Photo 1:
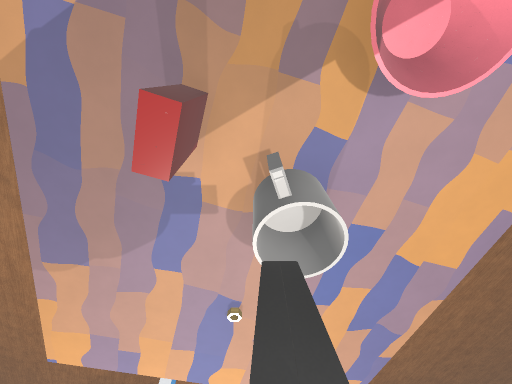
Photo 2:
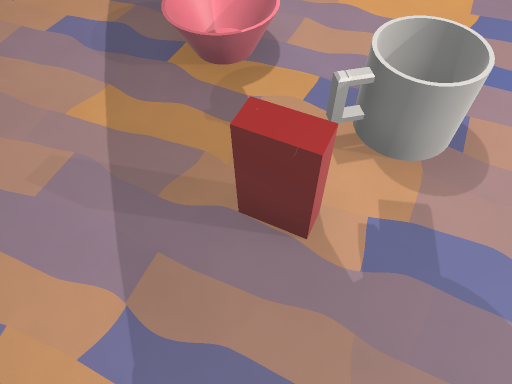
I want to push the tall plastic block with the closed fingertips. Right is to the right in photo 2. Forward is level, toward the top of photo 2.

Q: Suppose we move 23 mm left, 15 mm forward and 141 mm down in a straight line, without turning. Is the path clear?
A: Yes
